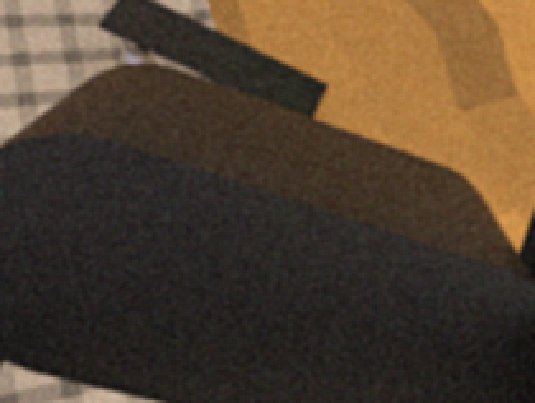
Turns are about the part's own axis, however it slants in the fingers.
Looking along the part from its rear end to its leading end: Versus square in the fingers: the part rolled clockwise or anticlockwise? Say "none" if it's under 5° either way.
Clockwise

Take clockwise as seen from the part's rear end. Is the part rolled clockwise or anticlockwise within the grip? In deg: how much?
Clockwise, 17°

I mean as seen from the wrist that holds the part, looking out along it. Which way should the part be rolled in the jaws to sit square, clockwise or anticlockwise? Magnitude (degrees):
Anticlockwise, 17°
